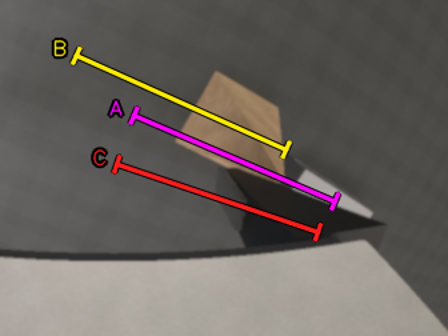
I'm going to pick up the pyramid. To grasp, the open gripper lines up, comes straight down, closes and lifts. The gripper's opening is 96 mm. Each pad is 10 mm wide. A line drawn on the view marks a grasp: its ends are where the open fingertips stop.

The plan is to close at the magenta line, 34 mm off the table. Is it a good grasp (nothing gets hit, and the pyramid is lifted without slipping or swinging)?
Yes
